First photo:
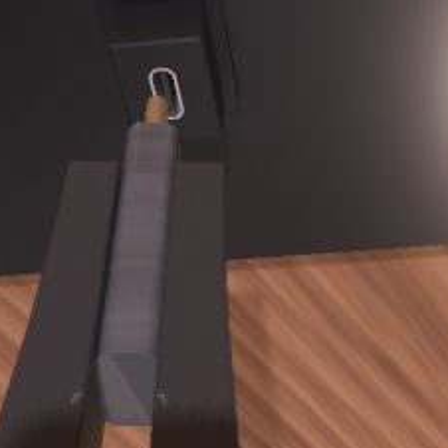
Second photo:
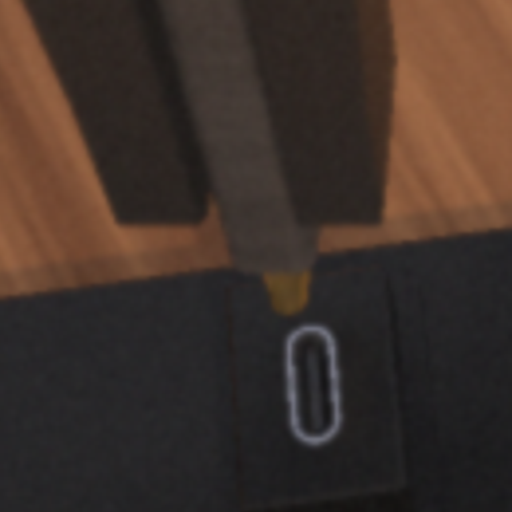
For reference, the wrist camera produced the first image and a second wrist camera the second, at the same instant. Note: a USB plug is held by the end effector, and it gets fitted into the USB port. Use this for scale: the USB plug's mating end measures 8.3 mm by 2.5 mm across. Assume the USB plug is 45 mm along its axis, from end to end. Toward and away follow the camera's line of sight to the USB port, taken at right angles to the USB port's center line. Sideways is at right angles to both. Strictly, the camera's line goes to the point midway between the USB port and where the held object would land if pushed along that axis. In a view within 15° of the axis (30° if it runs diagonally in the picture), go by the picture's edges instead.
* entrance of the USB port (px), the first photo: (166,94)
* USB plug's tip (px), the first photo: (158,122)
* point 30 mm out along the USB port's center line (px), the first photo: (150,268)
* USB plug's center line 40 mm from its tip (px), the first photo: (133,351)
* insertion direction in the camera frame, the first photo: [0.02, -0.74, 0.67]
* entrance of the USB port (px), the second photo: (313,383)
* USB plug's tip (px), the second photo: (293,267)
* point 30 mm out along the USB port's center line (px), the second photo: (243,226)
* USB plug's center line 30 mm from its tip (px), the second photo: (230,14)
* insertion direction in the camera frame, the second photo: [0.01, 0.44, 0.90]
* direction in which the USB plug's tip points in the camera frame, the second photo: [0.00, 0.58, 0.82]
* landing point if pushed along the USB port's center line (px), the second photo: (315,320)
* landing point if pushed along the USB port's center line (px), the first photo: (163,65)

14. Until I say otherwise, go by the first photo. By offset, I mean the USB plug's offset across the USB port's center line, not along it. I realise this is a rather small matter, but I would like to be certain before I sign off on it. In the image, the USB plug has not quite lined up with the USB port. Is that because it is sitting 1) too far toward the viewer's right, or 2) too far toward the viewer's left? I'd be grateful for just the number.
2

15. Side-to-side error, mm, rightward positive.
-0.7 mm

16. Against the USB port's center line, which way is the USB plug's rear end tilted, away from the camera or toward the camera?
toward

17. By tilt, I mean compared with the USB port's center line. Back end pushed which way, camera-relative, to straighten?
Away from the camera.

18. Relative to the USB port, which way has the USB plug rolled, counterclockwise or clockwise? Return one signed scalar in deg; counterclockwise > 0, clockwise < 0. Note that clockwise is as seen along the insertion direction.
-8

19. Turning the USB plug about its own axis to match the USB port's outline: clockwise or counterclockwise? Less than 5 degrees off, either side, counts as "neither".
counterclockwise

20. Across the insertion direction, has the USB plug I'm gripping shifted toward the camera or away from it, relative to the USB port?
It has shifted toward the camera.

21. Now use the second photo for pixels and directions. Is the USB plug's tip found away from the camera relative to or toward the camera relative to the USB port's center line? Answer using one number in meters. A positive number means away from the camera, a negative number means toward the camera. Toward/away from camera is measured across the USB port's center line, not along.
+0.0048

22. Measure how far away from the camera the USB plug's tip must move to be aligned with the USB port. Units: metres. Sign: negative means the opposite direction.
-0.0048
